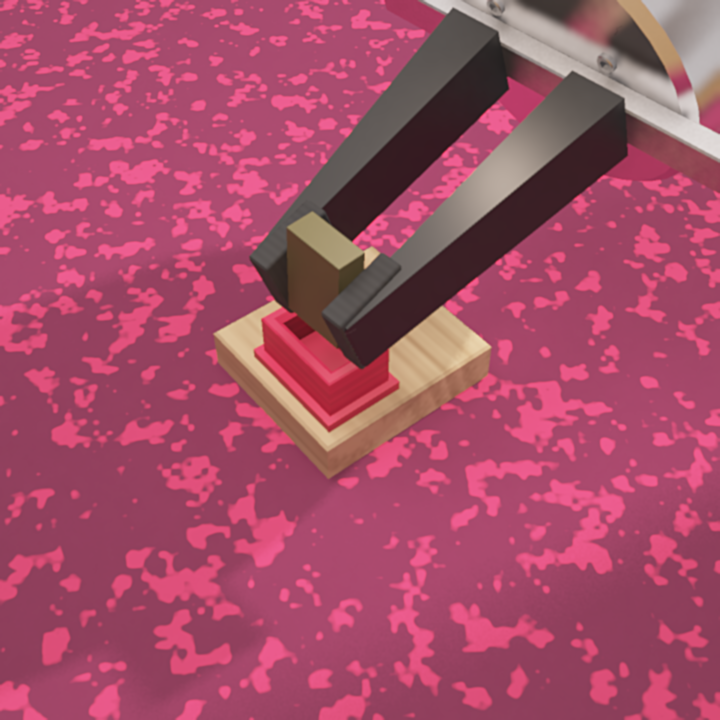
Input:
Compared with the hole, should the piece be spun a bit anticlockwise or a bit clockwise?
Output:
clockwise
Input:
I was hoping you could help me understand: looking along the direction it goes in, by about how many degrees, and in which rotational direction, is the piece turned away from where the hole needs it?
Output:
5° counterclockwise
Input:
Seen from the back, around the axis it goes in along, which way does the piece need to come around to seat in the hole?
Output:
Clockwise
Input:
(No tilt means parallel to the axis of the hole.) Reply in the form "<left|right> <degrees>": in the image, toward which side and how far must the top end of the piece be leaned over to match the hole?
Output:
left 2
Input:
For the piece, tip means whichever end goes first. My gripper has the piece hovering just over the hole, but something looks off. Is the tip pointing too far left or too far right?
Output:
Too far left.
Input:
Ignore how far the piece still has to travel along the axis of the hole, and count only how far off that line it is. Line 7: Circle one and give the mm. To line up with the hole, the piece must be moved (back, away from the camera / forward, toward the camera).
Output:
Back, away from the camera, 6.2 mm
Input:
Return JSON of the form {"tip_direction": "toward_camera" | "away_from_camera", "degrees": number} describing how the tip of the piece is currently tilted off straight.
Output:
{"tip_direction": "away_from_camera", "degrees": 2}
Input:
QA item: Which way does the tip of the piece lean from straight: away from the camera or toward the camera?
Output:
The tip leans 2° away from the camera.
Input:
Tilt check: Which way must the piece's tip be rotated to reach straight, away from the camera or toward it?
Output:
The tip must be rotated 2° toward the camera.
